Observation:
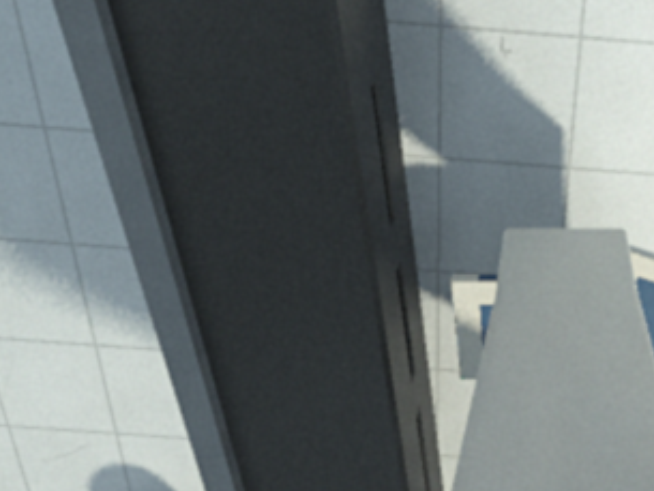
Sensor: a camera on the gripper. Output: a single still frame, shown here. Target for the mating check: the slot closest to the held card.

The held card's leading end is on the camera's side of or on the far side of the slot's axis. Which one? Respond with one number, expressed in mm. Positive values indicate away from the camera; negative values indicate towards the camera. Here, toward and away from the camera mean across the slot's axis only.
-5.3

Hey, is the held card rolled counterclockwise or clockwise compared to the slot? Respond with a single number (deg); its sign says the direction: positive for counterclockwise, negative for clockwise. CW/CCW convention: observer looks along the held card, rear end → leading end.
+6.9

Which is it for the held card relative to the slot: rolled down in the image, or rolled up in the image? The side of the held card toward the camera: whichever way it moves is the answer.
Down

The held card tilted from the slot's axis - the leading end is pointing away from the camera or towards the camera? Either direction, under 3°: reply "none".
none

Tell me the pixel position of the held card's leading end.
(456, 329)

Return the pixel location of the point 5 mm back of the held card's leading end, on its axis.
(482, 329)

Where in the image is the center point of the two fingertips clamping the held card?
(564, 320)

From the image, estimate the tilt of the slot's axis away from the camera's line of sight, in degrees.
77.0°

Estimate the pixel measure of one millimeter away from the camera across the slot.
1.2

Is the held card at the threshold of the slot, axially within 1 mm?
No

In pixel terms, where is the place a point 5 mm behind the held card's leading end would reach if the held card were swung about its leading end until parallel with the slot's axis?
(482, 329)

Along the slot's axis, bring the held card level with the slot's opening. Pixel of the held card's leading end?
(399, 330)
